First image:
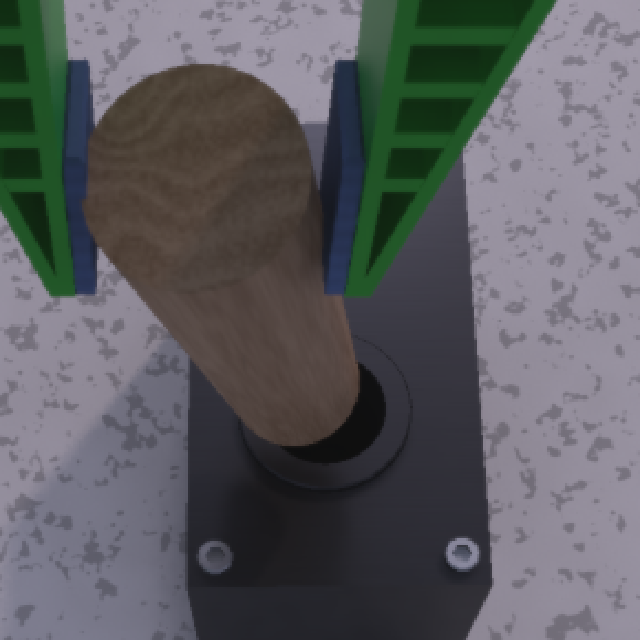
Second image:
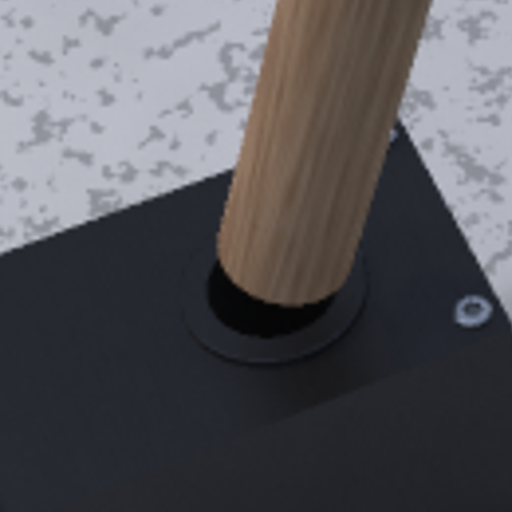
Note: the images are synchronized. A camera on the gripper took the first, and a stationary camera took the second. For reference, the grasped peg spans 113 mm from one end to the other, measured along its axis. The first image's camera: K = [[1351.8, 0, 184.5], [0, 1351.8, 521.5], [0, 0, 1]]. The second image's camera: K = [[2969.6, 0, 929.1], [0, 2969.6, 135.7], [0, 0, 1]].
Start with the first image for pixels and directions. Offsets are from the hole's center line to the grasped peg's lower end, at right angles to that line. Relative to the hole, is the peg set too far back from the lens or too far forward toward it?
Too far forward toward the lens, 3 mm.

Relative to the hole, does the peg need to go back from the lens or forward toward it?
Back from the lens, 3 mm.

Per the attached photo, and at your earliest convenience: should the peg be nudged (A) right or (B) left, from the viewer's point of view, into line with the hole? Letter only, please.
A

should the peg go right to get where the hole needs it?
yes

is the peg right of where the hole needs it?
no

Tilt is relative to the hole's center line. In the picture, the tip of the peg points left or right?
right

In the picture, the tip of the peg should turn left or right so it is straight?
left

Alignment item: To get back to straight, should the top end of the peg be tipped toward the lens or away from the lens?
The top end should be tipped 16° away from the lens.
